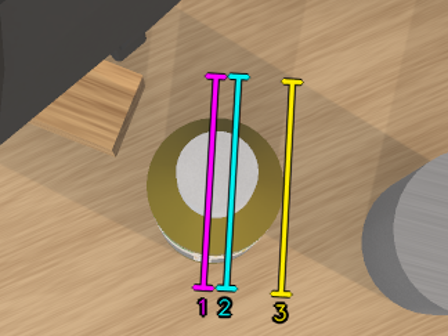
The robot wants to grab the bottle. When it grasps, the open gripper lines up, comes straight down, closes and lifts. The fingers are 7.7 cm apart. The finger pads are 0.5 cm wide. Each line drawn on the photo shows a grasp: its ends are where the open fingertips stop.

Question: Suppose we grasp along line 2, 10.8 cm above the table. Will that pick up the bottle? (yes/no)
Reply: yes
